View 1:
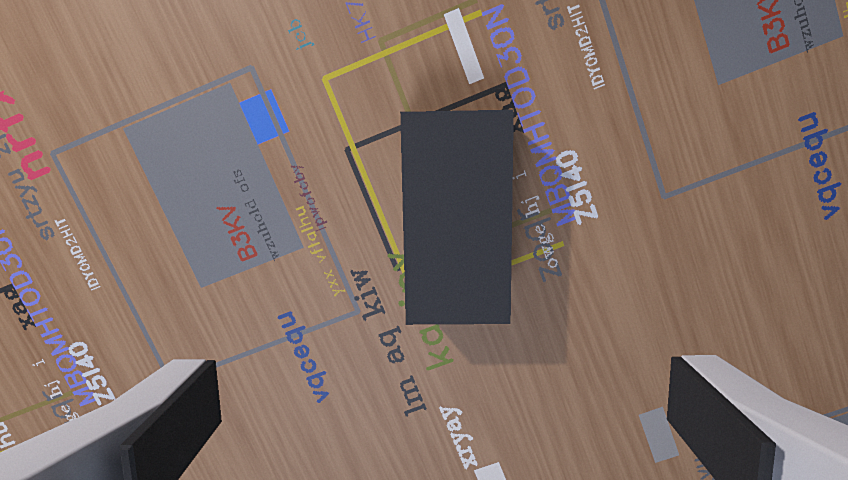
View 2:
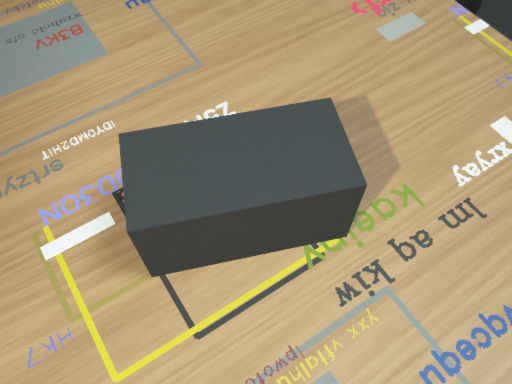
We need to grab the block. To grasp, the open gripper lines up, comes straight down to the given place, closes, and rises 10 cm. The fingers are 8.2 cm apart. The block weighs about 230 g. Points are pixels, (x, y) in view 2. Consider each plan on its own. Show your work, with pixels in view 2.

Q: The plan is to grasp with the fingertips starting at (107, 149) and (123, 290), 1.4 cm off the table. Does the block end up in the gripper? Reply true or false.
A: Way in: clear.
Between the pads: nothing. They close 0.5 cm to the side of it.
Answer: false

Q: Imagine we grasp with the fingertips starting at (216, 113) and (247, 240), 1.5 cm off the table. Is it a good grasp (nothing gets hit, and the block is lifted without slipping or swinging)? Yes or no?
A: Way in: a finger hits the block at (260, 204).
Answer: No

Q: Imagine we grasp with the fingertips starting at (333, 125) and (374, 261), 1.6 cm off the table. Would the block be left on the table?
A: Way in: clear.
The fingers overlap it by 3.4 cm from their tips.
They meet a corner or a slope.
That's too steep for friction to hold.
Answer: Yes.
